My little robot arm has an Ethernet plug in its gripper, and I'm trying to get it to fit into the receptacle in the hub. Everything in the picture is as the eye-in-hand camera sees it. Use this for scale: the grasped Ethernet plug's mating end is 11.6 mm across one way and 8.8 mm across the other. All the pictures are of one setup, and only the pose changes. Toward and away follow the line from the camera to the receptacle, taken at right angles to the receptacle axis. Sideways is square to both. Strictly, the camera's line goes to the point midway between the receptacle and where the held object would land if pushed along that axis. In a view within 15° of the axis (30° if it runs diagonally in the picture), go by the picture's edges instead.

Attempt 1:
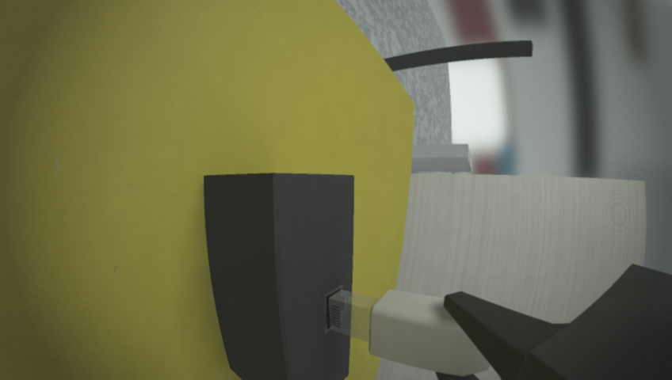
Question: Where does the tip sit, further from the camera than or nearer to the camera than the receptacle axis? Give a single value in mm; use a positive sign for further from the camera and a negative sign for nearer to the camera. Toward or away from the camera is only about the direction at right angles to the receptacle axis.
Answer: 0
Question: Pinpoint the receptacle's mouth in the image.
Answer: [333, 309]
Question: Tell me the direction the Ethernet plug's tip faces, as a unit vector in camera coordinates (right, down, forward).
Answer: [-0.82, 0.00, 0.57]

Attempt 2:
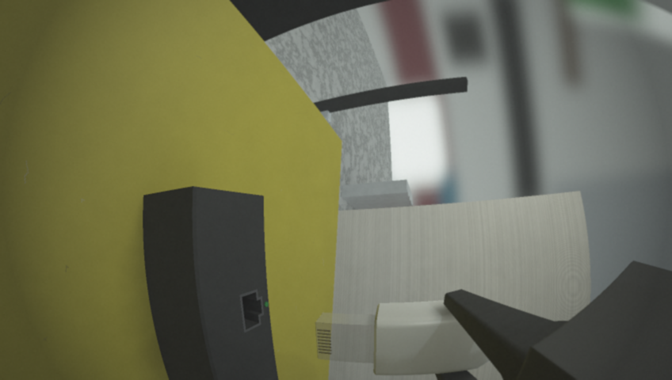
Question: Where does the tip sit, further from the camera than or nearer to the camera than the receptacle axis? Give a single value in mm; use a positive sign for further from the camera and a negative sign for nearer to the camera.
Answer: -5
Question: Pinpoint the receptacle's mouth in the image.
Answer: [250, 310]
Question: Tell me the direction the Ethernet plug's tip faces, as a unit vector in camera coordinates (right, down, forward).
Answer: [-0.97, 0.06, 0.22]

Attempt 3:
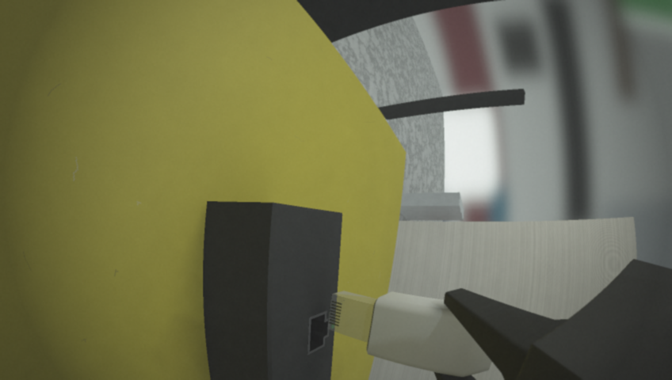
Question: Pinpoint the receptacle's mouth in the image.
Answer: [317, 332]
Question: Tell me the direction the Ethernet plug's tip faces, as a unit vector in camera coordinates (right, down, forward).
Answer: [-0.82, 0.00, 0.57]
